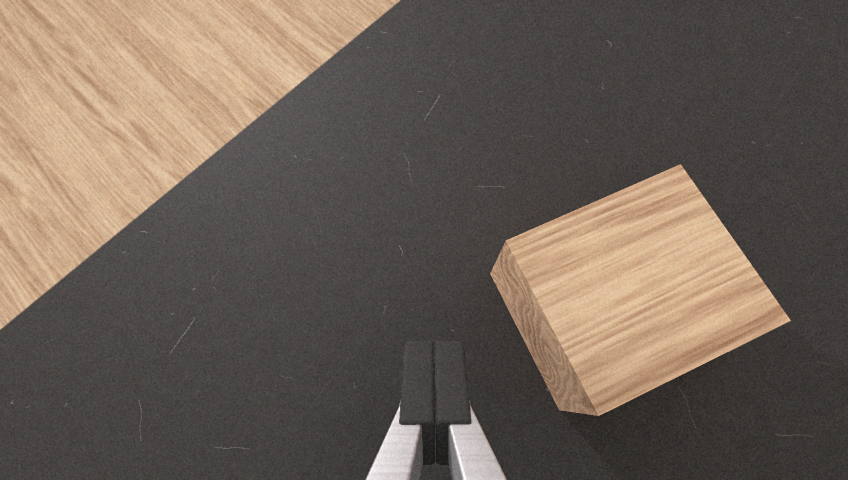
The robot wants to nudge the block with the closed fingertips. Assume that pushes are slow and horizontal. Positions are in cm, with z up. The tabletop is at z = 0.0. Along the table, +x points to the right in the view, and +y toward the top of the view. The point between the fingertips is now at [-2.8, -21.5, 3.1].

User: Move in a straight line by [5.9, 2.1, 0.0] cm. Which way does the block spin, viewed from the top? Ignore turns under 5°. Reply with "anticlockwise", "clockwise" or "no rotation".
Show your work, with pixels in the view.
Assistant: The push goes from [434, 360] to [602, 299].
In the view, it goes mostly right.
The center of mass is at [616, 293]. Projected to the push's height, it's at [626, 288].
The push's line passes through the center of mass.
Pushing right, through the center of mass, slides it with almost no turn.
Answer: no rotation
